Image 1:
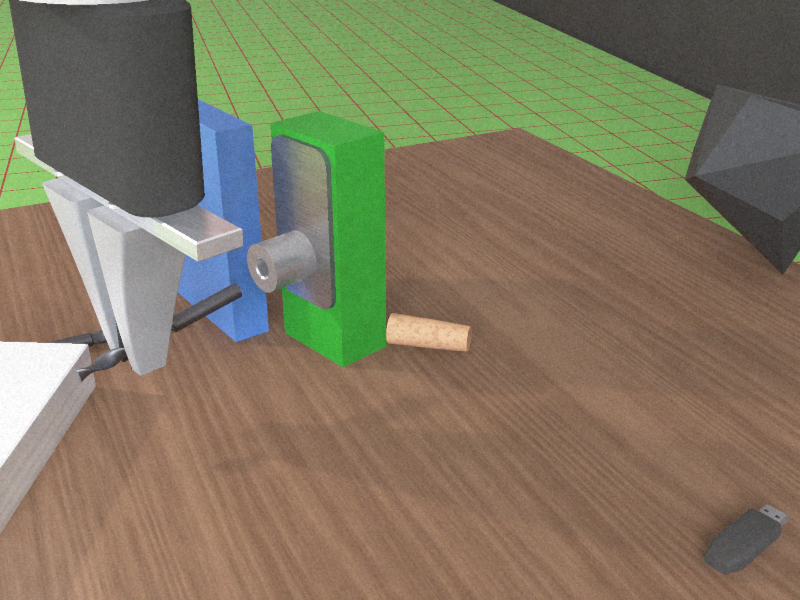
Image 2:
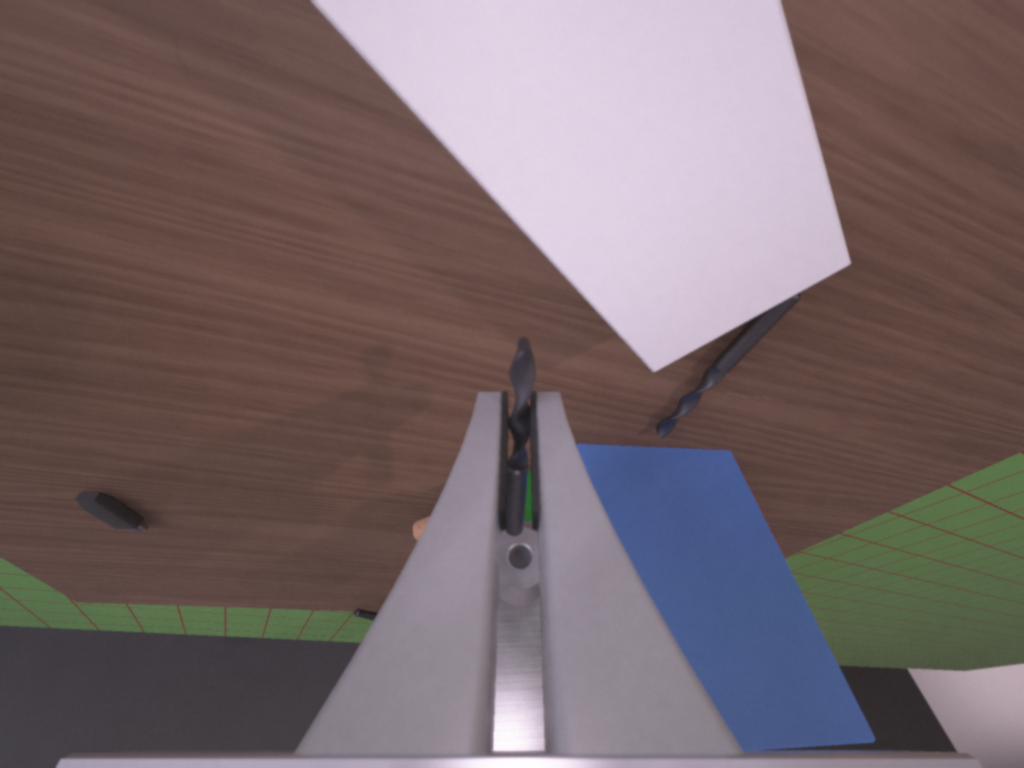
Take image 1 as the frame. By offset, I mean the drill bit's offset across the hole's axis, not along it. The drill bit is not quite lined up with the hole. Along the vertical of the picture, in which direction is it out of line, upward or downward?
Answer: Downward
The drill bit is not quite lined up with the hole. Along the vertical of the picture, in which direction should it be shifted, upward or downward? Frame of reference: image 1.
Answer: Upward
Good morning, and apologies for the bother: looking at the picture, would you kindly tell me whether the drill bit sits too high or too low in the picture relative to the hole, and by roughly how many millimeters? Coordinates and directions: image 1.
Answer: Too low, by 4.3 mm
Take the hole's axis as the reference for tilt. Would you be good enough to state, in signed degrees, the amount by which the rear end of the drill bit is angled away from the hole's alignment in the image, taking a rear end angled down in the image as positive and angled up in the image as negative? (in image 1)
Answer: +7°
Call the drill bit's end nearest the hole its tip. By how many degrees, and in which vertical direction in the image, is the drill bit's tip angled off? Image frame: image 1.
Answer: 7° up
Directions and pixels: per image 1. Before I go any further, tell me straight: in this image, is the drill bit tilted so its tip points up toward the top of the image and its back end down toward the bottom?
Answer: Yes
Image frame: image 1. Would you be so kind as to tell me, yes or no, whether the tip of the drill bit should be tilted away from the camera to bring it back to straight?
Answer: Yes
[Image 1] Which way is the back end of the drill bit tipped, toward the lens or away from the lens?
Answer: Away from the lens
